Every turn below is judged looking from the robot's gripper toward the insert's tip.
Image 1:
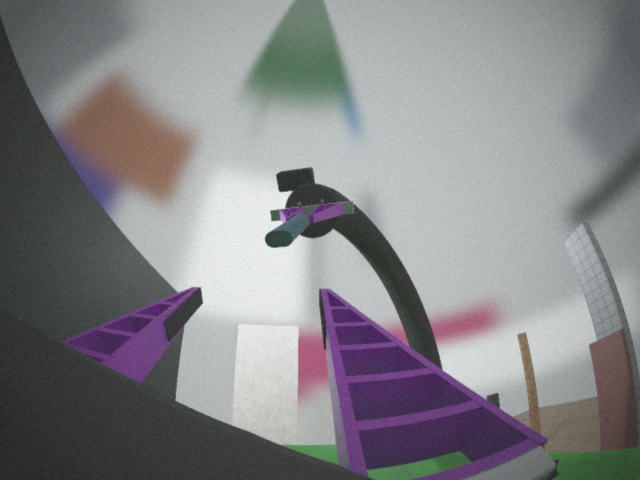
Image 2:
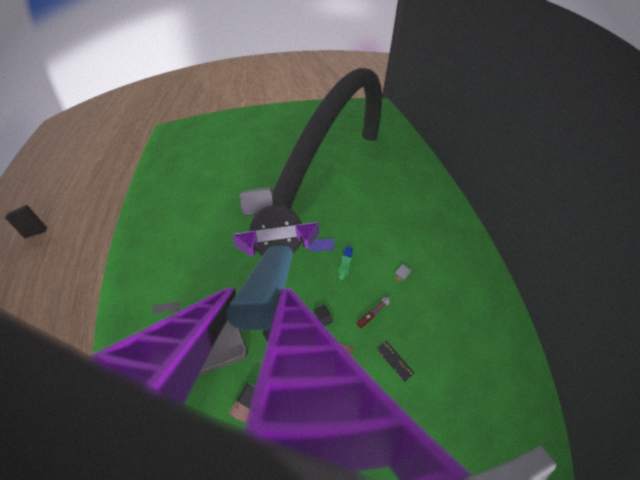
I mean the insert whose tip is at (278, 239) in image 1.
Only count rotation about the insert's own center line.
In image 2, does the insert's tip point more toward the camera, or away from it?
Away
